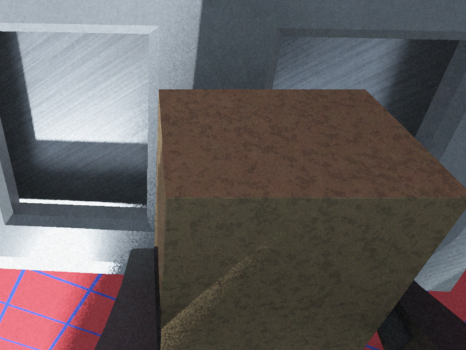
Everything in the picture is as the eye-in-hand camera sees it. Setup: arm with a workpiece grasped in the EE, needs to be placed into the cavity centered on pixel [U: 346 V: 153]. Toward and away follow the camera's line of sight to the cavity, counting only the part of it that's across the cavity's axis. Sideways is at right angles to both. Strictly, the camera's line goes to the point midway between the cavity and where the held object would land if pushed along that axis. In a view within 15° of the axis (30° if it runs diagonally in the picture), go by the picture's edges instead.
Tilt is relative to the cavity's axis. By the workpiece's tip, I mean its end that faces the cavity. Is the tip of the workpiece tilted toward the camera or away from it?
toward

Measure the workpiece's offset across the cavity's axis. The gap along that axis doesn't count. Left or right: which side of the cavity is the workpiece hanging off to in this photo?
left

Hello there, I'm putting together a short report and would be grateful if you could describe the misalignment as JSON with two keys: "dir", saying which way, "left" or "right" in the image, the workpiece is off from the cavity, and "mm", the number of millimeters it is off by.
{"dir": "left", "mm": 21.2}

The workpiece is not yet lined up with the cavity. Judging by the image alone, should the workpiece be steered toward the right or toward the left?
Toward the right
